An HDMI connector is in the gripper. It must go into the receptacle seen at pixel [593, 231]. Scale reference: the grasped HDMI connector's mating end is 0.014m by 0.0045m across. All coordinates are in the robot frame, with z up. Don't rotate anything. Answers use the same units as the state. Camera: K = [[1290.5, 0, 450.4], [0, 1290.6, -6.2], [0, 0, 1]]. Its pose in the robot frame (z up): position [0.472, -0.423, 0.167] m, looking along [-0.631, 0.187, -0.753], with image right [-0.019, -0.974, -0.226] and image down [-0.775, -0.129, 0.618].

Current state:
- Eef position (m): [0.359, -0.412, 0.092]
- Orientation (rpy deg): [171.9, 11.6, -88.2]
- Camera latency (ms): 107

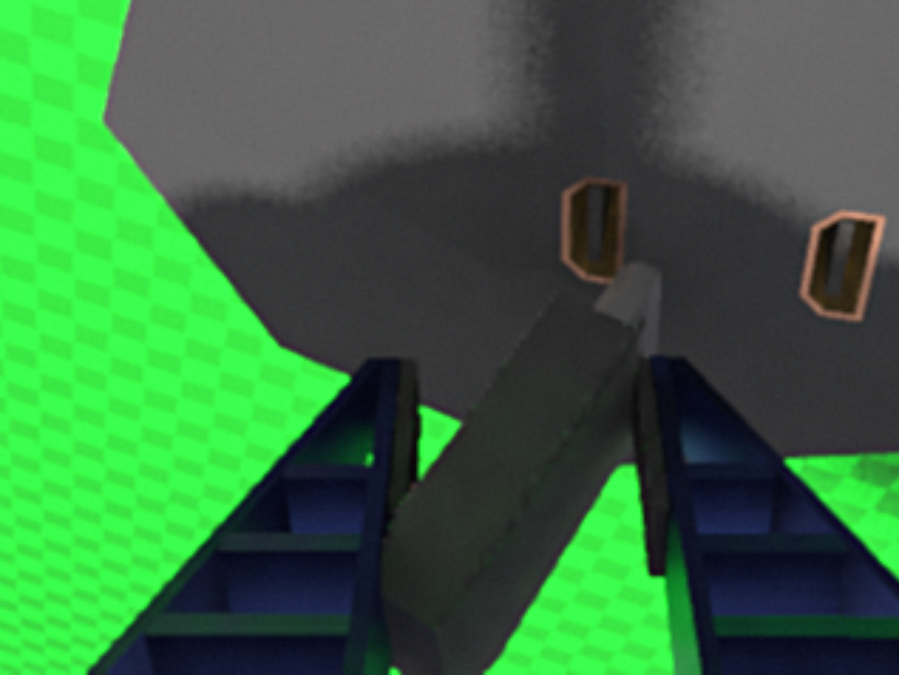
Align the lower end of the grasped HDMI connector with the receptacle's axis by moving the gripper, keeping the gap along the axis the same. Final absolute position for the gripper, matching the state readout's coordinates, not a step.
[0.367, -0.406, 0.092]

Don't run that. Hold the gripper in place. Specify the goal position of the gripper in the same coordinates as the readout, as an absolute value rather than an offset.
[0.359, -0.412, 0.092]
